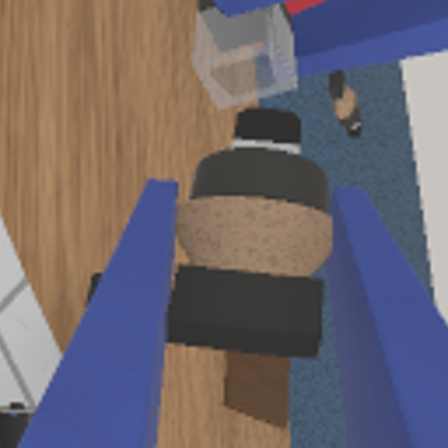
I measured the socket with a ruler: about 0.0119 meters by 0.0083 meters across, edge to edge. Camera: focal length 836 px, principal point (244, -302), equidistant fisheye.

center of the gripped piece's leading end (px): (269, 119)
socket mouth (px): (245, 76)
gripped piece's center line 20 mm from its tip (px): (260, 196)
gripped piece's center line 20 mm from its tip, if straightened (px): (271, 200)
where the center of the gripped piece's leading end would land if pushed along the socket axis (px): (267, 80)
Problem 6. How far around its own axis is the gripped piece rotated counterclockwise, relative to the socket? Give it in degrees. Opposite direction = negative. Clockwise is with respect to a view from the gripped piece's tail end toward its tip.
-25
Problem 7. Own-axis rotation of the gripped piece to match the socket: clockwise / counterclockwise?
counterclockwise
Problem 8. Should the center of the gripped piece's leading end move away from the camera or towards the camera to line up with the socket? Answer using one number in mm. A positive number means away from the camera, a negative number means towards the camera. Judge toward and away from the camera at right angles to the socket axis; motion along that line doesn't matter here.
-1.0
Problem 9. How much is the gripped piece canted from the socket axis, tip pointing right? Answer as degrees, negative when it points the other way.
5
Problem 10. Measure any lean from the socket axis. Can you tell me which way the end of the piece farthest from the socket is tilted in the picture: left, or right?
Left
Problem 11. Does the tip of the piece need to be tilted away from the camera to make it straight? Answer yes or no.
no
